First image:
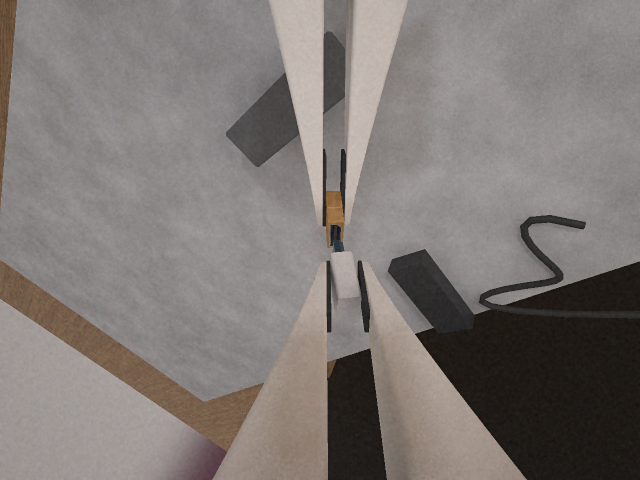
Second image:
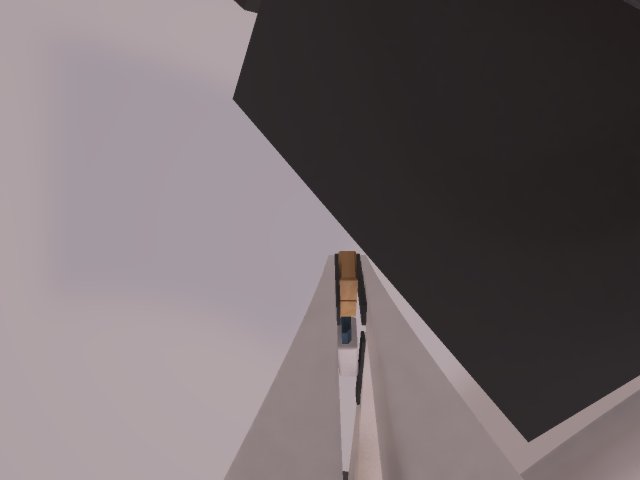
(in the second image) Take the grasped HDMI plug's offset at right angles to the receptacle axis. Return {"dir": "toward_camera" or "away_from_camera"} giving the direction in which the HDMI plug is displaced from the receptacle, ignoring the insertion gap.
{"dir": "toward_camera"}

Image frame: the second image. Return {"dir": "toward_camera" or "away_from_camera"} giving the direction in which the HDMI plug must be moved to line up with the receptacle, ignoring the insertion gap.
{"dir": "away_from_camera"}

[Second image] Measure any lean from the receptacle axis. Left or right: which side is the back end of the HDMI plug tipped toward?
Right
